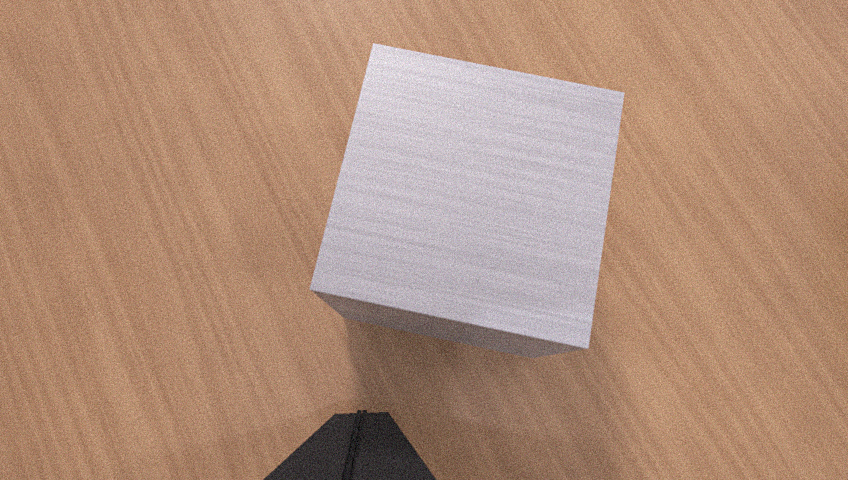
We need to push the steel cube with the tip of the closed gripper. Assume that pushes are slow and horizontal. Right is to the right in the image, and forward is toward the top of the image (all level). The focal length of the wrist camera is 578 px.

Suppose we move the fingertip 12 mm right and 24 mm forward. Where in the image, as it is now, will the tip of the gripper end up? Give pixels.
(426, 303)

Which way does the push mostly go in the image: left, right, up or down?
up

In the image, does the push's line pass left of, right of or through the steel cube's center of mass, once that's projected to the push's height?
Through it

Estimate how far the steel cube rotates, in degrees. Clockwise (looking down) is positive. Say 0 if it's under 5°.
0
